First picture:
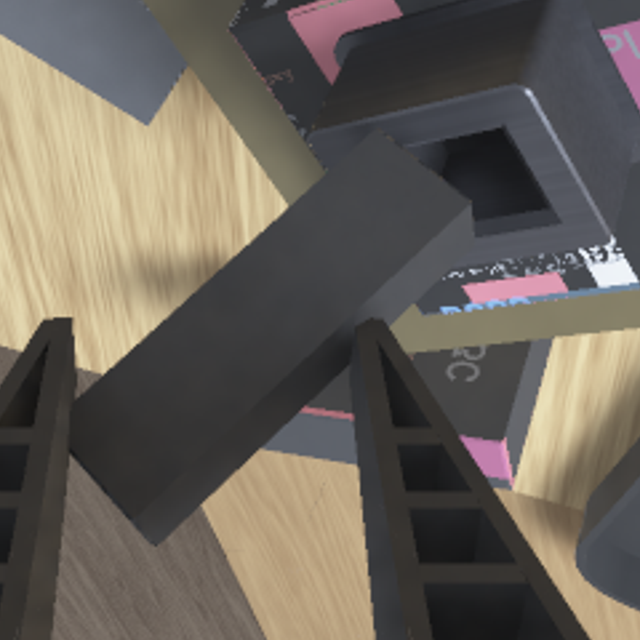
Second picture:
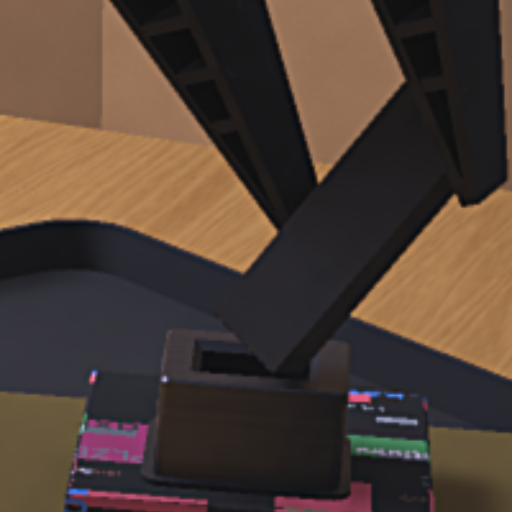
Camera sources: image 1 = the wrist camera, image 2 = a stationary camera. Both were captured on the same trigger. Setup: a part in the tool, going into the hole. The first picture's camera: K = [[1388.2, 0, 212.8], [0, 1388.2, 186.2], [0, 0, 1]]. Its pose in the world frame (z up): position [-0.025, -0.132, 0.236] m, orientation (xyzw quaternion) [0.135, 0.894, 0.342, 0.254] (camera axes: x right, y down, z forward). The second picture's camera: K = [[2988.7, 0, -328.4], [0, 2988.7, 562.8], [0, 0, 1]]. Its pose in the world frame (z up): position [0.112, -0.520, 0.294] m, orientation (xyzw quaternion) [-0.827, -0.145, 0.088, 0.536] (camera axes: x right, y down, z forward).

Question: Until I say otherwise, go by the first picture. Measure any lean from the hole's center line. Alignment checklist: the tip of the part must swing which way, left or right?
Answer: left

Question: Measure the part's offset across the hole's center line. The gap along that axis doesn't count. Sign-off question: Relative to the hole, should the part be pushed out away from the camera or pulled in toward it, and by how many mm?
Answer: Out away from the camera, 4.4 mm

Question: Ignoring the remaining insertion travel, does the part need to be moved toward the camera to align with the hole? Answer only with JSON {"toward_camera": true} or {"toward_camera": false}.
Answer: {"toward_camera": false}

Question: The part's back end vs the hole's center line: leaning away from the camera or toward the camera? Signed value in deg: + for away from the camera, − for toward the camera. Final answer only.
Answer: 23

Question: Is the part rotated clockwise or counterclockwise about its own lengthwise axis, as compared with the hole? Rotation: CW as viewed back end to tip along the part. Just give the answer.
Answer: clockwise

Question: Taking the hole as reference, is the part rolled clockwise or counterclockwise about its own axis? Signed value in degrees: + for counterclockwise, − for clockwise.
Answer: -32

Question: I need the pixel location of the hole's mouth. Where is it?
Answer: (455, 189)

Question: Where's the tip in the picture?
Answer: (428, 184)

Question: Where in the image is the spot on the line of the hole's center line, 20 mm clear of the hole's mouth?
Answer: (412, 305)

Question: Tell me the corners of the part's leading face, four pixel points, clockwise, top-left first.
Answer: (381, 130), (471, 200), (474, 239), (389, 170)

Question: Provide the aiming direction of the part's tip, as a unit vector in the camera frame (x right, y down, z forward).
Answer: [0.73, -0.65, 0.20]

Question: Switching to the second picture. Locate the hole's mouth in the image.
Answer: (256, 359)

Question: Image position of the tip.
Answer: (255, 343)

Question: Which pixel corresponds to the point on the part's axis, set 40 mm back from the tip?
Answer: (406, 165)

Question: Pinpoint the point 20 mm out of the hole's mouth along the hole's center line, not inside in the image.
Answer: (266, 250)

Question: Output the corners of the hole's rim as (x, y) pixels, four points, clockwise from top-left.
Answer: (203, 342), (311, 350), (310, 378), (199, 369)

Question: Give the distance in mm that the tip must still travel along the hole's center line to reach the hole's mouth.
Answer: 5.0 mm

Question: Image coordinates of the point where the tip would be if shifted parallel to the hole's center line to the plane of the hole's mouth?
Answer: (252, 370)

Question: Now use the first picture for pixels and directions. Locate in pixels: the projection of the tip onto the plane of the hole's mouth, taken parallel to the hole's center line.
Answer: (438, 157)
